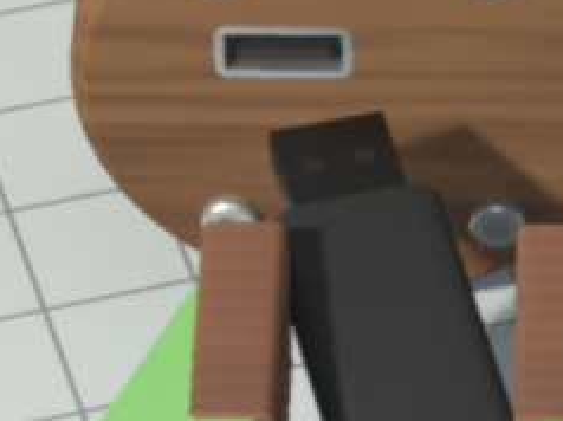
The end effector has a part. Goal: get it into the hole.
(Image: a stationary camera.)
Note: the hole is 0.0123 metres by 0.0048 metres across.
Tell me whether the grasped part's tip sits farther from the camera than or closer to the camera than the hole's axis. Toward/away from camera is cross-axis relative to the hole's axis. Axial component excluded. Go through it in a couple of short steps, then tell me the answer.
Tip at [325, 133], hole at [283, 52]
Gap along the axis ≈ 11.0 mm
Pushed straight in, it lands at [329, 63]
Its miss has a component of 7.7 px farther from the camera
Scale that way ≈ 7.44 px/mm
Offset = 7.7 / 7.44 = 1.0 mm
So: Farther

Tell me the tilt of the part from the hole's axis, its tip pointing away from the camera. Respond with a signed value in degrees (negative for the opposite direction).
-7

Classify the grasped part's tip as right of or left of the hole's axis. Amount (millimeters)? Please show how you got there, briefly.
Tip at [325, 133], hole at [283, 52]
Gap along the axis ≈ 11.0 mm
Pushed straight in, it lands at [329, 63]
Its miss has a component of 47.3 px right
Scale that way ≈ 9.71 px/mm
Offset = 47.3 / 9.71 = 4.9 mm
So: Right, 4.9 mm

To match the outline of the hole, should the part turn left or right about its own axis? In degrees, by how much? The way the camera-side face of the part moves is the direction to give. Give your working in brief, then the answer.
Across its tip, its midline runs from [268, 144] to [382, 123]
Matched to the hole, that would run from [268, 144] to [382, 122]
So it's rolled about 0°
So: 0°

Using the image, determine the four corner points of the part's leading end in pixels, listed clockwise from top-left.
[267, 129], [382, 108], [383, 137], [268, 158]

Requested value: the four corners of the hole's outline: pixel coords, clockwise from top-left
[222, 34], [342, 35], [343, 70], [224, 69]

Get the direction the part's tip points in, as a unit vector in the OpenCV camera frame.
[-0.28, -0.79, 0.55]

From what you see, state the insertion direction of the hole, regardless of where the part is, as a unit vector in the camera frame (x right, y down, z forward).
[-0.01, -0.73, 0.69]

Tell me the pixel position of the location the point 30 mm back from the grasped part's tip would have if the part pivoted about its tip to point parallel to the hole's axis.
[313, 334]

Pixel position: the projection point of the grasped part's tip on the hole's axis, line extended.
[278, 122]
